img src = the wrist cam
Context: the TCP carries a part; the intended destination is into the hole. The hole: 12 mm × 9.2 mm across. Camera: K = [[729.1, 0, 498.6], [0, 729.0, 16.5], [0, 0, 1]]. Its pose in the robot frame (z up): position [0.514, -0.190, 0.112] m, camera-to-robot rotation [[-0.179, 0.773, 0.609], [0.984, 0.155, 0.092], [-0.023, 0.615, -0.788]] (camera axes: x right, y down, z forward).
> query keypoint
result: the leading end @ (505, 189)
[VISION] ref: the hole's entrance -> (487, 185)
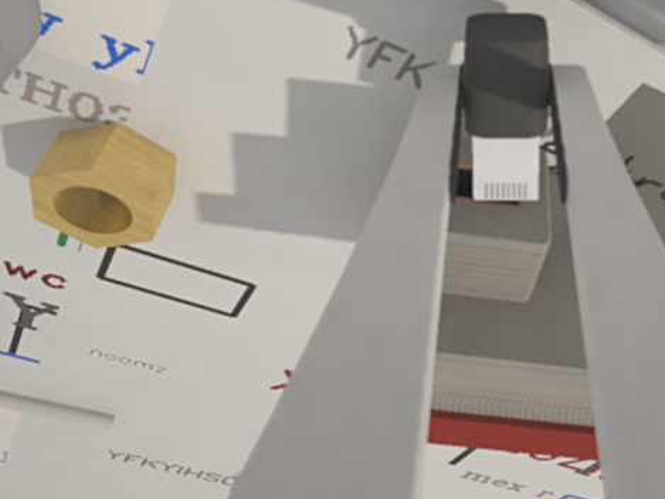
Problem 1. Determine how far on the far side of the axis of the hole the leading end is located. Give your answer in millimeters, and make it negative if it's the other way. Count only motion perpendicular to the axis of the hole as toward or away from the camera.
-1.2

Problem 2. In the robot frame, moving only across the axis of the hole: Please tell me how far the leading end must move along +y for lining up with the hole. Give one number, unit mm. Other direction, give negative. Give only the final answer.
-3.1

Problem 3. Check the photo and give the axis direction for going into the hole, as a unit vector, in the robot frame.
[1.00, 0.00, 0.00]

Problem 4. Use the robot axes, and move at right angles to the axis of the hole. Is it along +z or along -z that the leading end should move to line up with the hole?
-z

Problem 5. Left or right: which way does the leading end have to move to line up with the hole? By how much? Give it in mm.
Left, 3.4 mm

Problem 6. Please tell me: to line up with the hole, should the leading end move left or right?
Left

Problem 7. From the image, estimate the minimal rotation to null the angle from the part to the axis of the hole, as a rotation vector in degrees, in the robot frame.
[0, 15, -10]

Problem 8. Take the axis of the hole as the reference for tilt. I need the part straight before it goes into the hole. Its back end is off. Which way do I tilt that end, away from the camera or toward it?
Toward the camera.

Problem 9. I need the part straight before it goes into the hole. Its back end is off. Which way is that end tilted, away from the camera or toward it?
Away from the camera.

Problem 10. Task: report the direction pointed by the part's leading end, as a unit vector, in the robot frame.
[0.95, 0.18, 0.25]
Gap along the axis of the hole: 1.9 mm
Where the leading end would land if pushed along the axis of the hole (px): (503, 196)
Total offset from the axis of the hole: 3.6 mm
